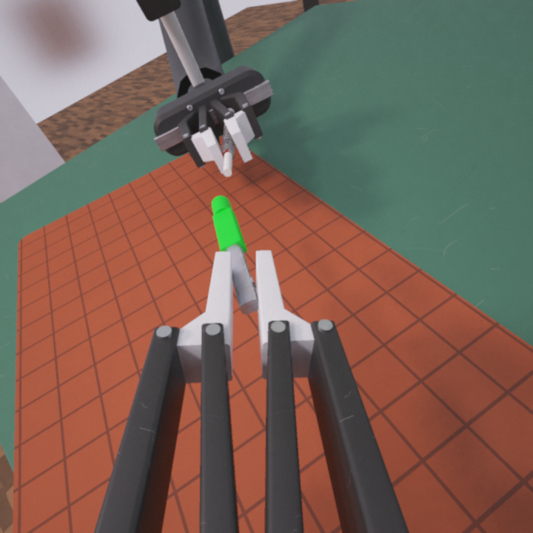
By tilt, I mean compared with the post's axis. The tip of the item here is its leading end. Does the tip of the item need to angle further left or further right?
Further right

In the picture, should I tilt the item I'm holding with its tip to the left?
No

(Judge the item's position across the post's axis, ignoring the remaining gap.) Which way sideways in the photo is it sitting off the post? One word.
left

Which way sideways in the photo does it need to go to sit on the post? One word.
right

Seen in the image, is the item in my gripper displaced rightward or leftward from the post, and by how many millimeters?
Leftward, 3.1 mm

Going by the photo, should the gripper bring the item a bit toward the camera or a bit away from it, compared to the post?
A bit toward the camera, 8.9 mm.

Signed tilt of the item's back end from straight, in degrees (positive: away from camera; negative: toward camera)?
-4°

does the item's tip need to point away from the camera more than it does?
no
